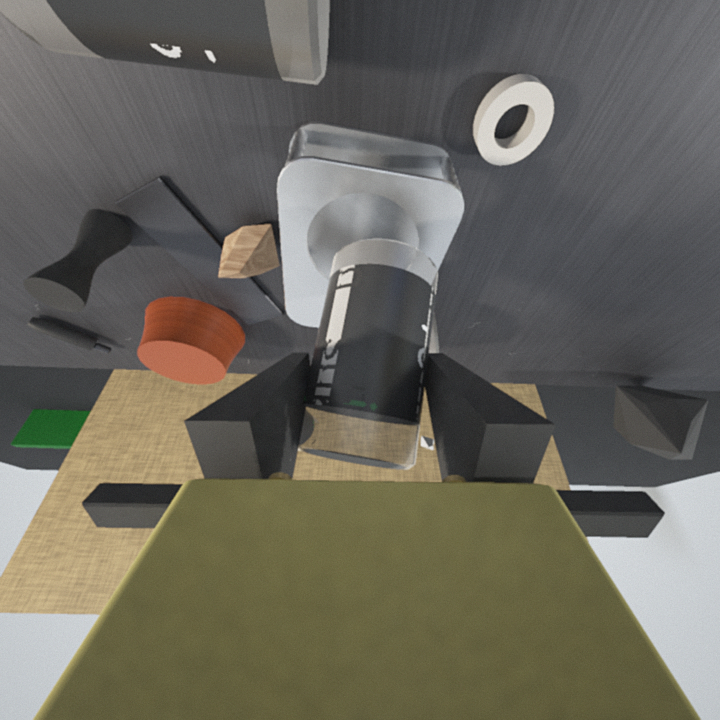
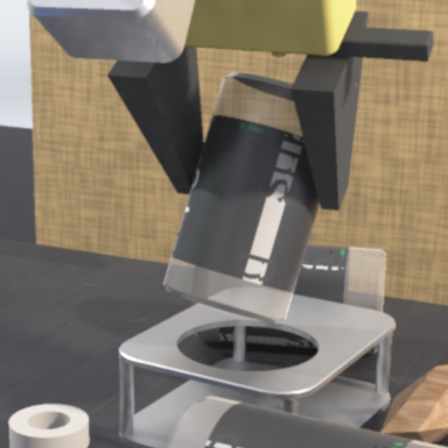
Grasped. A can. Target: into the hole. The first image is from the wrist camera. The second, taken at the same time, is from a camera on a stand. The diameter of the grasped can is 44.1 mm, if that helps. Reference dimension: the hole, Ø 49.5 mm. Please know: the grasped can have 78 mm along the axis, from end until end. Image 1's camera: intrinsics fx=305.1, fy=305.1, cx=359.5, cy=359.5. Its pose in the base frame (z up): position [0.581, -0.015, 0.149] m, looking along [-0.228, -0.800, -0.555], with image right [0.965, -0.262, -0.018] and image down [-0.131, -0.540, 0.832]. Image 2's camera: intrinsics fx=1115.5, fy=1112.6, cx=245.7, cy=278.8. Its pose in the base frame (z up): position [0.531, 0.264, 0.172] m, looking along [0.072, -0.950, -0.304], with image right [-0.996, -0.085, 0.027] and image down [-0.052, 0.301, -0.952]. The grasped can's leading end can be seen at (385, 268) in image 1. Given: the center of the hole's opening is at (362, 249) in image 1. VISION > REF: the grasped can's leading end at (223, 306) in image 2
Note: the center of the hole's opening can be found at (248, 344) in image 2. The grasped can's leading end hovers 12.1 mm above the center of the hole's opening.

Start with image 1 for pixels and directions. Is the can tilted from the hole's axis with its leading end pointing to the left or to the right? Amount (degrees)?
right, 9°
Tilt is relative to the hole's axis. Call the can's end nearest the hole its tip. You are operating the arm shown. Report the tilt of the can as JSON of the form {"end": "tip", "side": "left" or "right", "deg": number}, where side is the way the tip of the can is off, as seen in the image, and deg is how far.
{"end": "tip", "side": "right", "deg": 9}
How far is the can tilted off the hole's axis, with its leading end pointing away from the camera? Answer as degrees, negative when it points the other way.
-19
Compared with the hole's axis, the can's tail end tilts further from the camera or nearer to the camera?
further
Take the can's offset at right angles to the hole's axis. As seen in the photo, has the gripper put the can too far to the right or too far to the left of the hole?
It has put it too far to the right.
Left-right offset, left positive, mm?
-9.8 mm
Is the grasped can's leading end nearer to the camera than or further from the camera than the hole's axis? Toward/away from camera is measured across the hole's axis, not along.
further
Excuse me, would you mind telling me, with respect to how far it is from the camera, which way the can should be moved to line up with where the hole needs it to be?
Nearer the camera
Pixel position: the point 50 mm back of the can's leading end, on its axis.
(366, 383)
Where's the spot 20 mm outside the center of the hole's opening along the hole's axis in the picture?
(361, 279)
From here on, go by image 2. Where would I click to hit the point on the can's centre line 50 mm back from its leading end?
(263, 168)
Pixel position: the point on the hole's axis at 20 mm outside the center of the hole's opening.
(249, 289)
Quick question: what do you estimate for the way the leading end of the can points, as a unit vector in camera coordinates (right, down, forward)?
[-0.28, 0.96, 0.03]
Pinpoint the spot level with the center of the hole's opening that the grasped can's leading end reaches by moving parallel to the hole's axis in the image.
(222, 339)
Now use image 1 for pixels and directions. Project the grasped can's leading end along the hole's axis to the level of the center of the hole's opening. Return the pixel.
(384, 250)
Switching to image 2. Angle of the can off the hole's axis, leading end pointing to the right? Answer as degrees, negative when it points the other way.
-15
